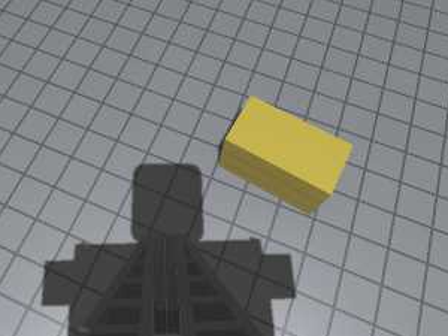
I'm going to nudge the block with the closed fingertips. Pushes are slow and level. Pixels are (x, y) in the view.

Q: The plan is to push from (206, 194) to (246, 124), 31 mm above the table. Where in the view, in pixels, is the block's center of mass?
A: (280, 156)

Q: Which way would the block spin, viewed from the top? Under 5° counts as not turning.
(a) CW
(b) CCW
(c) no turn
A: a
